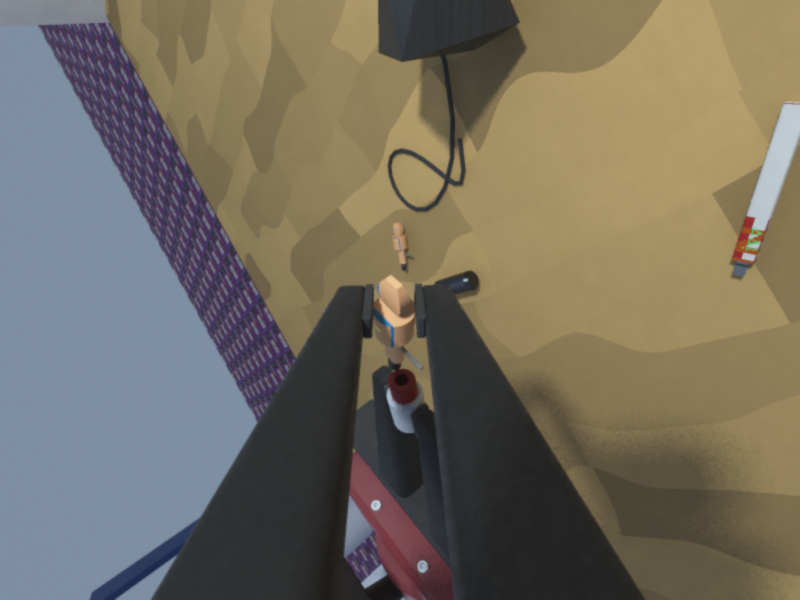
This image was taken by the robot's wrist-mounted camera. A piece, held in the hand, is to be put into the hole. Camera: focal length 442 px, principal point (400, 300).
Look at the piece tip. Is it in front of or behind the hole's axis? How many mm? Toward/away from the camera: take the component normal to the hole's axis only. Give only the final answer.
4 mm behind
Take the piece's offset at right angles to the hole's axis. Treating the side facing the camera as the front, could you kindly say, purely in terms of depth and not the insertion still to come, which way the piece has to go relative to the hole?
Toward the front
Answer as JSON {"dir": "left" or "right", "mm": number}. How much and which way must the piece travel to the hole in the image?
{"dir": "right", "mm": 1}
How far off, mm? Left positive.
1 mm
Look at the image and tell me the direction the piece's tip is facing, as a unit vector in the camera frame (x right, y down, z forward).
[0.00, 0.60, 0.80]
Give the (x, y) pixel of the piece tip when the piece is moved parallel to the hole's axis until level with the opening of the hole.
(395, 369)
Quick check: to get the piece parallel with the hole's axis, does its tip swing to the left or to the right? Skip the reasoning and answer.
right
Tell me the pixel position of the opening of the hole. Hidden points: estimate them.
(401, 379)
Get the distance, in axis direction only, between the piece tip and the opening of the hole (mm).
2
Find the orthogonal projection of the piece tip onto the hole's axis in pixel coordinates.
(400, 376)
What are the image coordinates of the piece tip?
(394, 365)
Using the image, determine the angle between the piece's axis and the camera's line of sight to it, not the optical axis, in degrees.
28
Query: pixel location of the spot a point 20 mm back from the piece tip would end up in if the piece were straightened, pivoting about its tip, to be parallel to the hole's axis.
(384, 322)
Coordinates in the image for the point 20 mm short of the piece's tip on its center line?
(394, 327)
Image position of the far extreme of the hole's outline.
(400, 374)
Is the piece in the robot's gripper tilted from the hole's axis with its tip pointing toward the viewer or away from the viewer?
away
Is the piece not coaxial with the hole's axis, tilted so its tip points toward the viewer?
no
